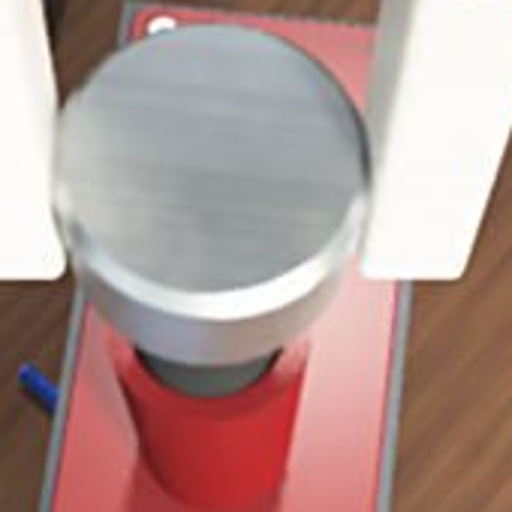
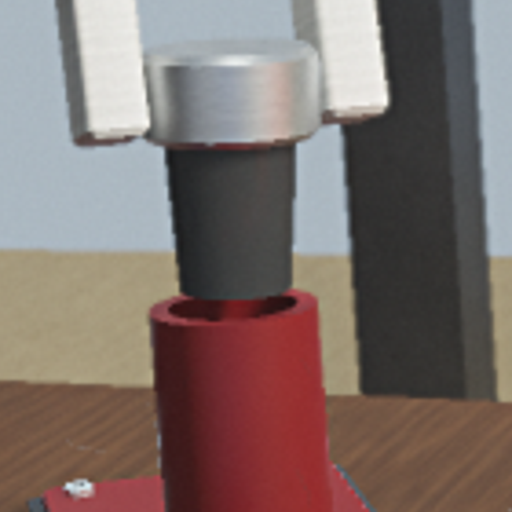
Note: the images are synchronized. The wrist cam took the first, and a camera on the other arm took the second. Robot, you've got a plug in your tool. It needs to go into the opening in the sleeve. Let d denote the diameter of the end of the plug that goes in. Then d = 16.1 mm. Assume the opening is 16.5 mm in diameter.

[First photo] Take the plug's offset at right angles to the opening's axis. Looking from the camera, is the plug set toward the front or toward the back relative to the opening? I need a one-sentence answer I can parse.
It is set toward the front.

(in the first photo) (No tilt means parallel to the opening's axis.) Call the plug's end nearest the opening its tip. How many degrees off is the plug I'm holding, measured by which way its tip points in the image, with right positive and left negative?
-2°
